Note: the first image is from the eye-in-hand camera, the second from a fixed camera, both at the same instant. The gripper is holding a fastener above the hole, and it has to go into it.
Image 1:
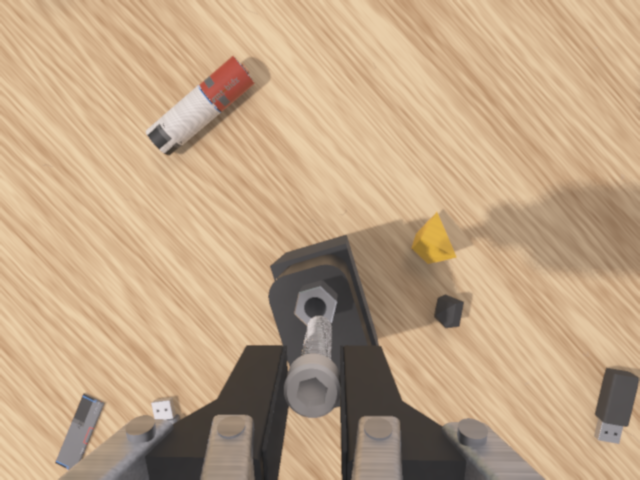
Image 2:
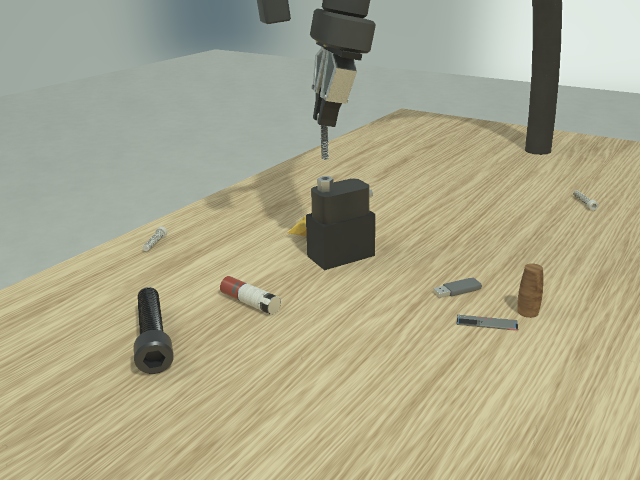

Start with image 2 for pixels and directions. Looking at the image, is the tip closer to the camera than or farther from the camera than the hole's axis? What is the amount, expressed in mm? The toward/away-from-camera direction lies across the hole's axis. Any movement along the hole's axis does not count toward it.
3.2 mm farther
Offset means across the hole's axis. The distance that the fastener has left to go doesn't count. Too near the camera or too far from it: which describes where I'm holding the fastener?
Too far from it.
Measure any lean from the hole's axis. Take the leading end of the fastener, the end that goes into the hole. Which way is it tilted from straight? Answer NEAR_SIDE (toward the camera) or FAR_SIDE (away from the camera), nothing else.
NEAR_SIDE
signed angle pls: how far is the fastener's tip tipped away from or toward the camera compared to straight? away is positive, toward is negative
-2°
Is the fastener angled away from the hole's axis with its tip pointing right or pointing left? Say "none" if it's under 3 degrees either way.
none
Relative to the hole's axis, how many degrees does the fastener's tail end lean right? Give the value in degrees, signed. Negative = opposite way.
-1
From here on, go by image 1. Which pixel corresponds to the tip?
(319, 327)
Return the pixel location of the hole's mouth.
(315, 307)
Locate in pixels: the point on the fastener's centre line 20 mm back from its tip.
(317, 349)
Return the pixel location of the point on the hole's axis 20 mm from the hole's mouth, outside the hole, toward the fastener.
(310, 324)
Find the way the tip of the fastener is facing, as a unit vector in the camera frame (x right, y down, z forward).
[0.03, -0.09, 0.99]
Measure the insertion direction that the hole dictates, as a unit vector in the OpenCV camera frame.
[0.07, -0.10, 0.99]
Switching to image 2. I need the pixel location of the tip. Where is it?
(325, 158)
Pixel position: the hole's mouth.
(325, 178)
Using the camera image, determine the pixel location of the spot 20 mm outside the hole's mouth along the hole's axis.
(324, 159)
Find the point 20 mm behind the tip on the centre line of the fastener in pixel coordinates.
(324, 139)
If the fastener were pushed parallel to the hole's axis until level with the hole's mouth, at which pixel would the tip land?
(325, 177)
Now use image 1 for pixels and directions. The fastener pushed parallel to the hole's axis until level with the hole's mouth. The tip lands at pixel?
(323, 310)
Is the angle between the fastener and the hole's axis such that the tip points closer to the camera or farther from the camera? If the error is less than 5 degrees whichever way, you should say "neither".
neither
